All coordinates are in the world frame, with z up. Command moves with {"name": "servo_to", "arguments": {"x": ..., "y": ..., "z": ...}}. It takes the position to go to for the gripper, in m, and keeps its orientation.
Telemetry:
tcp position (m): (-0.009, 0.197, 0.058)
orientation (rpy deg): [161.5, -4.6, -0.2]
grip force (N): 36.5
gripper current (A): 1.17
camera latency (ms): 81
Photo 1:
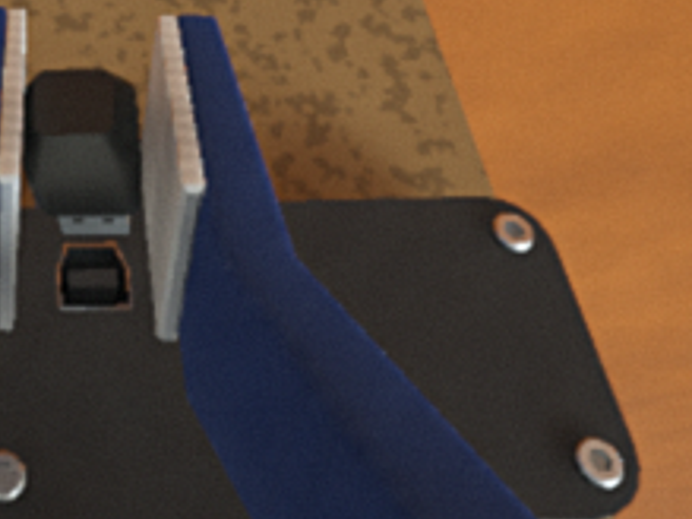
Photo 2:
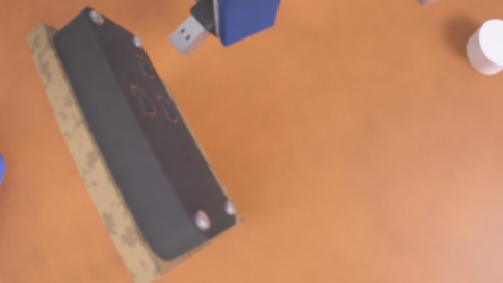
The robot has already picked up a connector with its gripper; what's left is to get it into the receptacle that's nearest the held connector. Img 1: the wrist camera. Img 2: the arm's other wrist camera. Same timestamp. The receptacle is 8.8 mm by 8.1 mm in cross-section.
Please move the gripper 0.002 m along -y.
{"name": "servo_to", "arguments": {"x": -0.009, "y": 0.195, "z": 0.058}}
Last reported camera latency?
81 ms
